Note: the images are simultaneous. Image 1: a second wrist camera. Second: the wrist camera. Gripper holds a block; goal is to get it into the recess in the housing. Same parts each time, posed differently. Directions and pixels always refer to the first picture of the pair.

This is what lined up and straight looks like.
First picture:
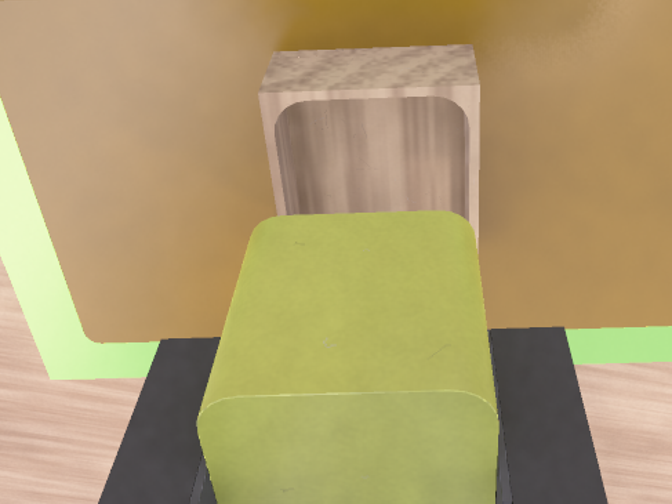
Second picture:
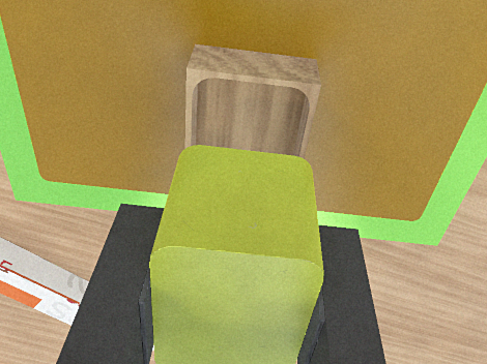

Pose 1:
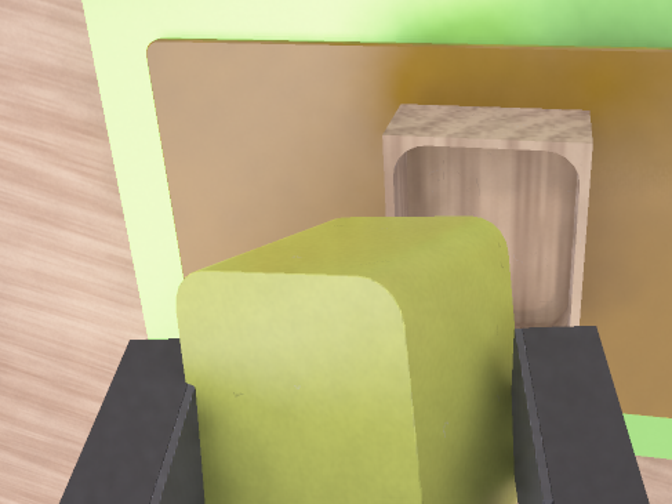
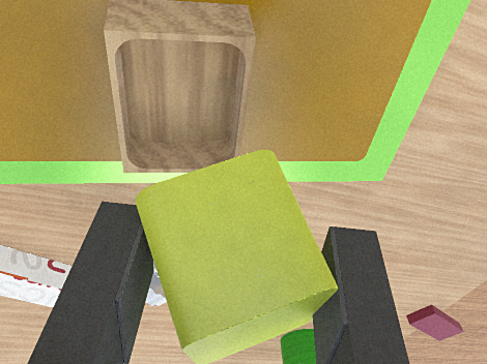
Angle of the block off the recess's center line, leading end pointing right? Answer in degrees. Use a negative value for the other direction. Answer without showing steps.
+19

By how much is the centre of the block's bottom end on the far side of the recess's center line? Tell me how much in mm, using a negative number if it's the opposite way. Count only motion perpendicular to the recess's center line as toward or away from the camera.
-1.2

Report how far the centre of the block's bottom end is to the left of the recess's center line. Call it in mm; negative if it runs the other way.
+6.7

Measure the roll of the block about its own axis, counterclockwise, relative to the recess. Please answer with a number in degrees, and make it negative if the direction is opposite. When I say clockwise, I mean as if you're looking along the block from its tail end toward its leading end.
+9

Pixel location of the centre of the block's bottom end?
(419, 356)

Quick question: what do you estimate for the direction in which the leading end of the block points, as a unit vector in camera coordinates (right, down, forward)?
[0.45, -0.15, 0.88]

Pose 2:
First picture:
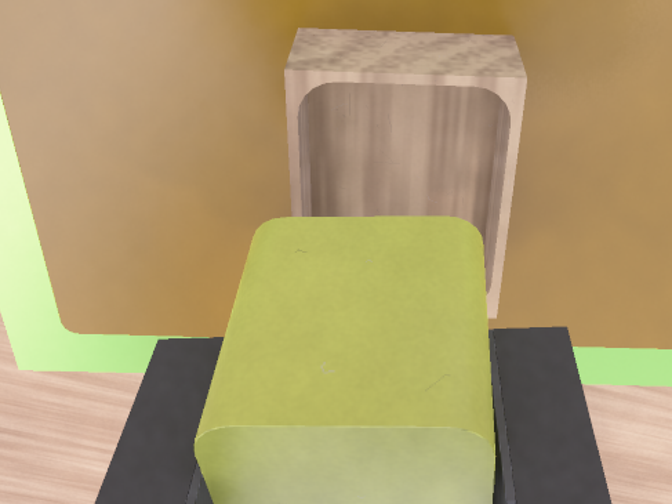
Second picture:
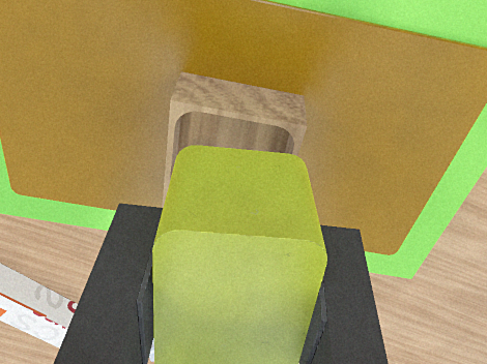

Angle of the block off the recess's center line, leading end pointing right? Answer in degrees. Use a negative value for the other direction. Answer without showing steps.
+2

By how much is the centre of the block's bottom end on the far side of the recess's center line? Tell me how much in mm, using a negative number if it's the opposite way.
+5.8

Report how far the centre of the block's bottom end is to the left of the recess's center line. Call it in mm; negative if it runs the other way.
+3.4

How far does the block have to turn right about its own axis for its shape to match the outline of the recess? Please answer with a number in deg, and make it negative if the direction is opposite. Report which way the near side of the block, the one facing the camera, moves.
+4

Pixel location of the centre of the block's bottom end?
(375, 325)

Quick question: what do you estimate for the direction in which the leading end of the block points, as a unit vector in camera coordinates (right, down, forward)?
[0.03, -0.62, 0.79]

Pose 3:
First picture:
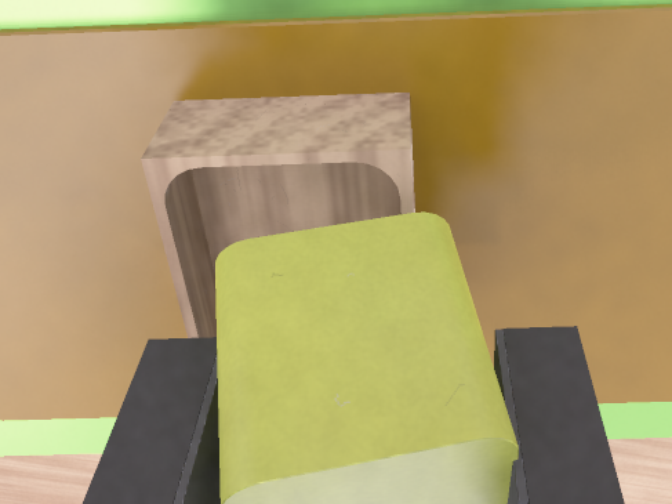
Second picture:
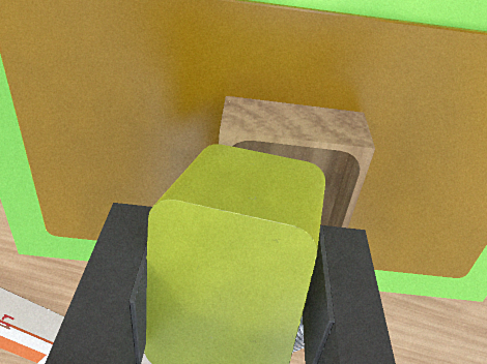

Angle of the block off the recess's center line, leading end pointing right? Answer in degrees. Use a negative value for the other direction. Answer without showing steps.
-13

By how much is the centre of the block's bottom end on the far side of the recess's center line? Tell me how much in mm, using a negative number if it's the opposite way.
-1.4

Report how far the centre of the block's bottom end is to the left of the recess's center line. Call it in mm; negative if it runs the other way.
-7.8

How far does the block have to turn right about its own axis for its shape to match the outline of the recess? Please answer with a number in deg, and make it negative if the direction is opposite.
0

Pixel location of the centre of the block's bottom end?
(344, 321)

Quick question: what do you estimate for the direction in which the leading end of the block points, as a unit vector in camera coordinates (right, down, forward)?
[-0.20, -0.69, 0.70]
